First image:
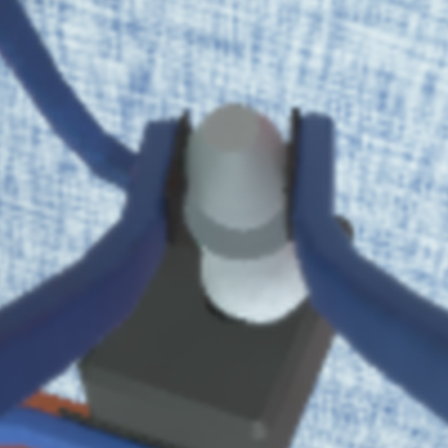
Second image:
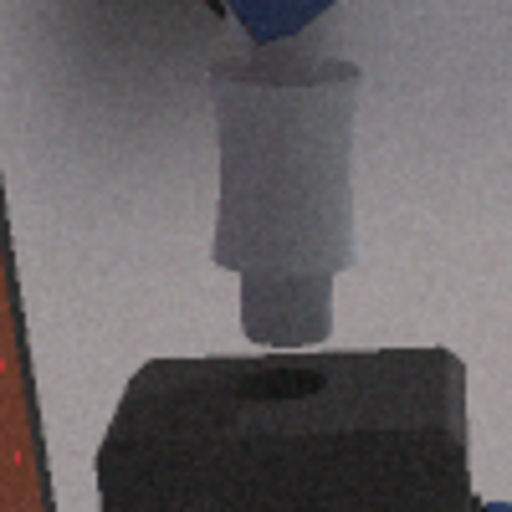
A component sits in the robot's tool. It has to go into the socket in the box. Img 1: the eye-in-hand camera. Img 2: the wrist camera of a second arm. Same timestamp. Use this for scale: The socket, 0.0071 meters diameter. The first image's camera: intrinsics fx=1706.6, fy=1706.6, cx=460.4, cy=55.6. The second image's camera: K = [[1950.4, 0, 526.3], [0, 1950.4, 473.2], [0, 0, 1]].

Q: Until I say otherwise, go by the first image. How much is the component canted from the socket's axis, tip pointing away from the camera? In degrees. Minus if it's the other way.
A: 3
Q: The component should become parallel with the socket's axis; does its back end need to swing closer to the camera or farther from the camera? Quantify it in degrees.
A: 3° farther
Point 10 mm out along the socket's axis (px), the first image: [235, 241]
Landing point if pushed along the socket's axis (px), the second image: [290, 370]
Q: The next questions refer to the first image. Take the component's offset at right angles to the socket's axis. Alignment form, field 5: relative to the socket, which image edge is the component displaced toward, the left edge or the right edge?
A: Right edge
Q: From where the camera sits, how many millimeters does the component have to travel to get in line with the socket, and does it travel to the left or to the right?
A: 2.4 mm, to the left
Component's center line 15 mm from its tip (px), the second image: [285, 130]
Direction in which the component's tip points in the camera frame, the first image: [-0.02, 0.51, 0.86]
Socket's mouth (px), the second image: [278, 383]
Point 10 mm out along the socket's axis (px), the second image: [267, 249]
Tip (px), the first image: [263, 291]
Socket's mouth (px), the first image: [239, 289]
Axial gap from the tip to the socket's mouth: 2.9 mm
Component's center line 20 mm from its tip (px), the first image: [245, 200]
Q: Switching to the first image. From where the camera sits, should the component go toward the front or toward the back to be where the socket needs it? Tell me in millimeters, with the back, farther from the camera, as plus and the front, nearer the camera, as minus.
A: +1.8 mm
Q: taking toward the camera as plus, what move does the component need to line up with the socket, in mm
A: -1.8 mm
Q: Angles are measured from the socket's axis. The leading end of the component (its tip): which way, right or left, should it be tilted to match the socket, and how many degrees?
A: Left, 3°
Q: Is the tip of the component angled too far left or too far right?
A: Too far right
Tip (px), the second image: [287, 333]
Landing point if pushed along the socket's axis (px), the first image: [264, 304]
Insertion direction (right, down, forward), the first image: [-0.07, 0.56, 0.83]
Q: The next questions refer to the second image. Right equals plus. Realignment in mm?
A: -0.9 mm
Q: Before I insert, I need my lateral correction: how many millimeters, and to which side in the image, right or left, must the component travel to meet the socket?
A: 0.9 mm, left
